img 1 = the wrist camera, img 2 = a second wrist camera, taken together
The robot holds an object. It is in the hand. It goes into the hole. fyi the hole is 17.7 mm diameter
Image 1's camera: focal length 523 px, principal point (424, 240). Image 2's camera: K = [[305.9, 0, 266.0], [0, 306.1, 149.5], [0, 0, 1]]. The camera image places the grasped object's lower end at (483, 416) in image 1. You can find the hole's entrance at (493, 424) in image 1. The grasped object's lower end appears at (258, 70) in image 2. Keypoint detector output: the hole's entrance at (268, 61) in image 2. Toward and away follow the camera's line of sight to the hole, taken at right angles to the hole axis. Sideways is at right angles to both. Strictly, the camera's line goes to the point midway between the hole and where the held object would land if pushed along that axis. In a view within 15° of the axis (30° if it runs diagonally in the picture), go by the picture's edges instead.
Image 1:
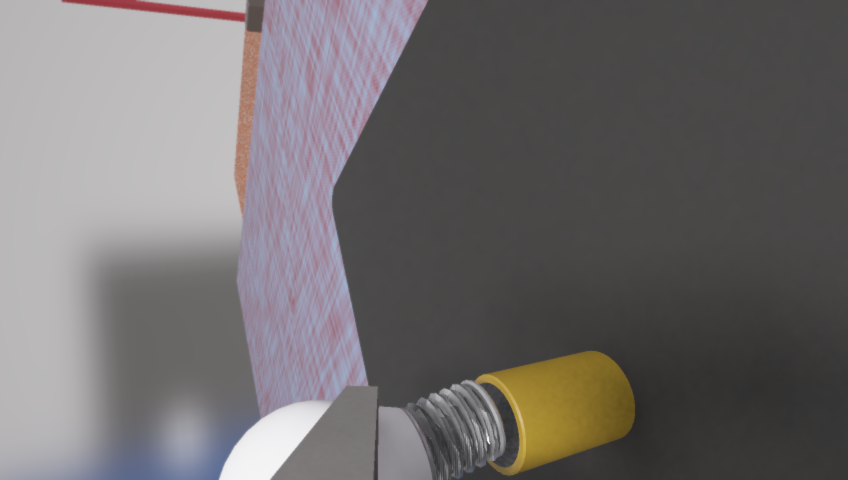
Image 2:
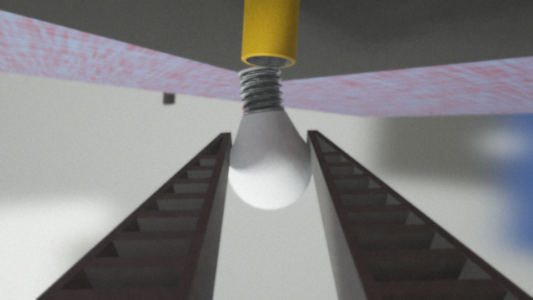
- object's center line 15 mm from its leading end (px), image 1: (420, 446)
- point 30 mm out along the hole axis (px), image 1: (362, 461)
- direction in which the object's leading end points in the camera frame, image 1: [0.88, -0.24, 0.41]
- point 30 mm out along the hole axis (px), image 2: (264, 139)
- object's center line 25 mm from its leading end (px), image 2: (266, 135)
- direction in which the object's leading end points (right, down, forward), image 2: [-0.12, -0.99, -0.02]
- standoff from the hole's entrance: 4 mm
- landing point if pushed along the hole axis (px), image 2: (259, 60)
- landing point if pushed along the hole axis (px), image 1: (498, 413)

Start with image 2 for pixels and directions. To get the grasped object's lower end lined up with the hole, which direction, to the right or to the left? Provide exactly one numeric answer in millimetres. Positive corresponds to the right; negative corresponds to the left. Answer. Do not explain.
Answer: +4

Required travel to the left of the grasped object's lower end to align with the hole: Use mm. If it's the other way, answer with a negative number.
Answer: -4

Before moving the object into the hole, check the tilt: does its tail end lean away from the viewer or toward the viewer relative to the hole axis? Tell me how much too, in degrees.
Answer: toward, 2°

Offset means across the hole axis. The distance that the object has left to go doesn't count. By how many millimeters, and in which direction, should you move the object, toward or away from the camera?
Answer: 1 mm away from the camera

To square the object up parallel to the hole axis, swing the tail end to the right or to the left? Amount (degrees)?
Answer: left, 10°

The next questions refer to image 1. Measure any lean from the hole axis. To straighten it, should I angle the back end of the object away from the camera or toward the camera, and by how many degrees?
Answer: Toward the camera, 6 degrees
